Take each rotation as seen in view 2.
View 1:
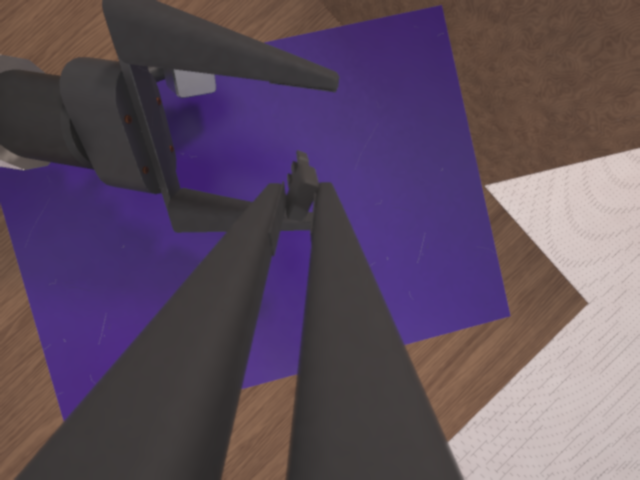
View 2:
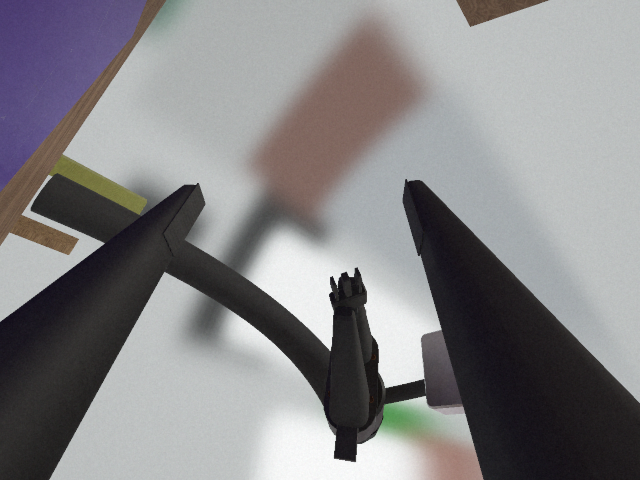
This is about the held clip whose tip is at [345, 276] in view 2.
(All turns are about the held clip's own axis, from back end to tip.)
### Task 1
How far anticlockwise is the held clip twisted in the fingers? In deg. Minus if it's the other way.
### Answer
26

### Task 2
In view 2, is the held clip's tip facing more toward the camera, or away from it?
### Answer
toward
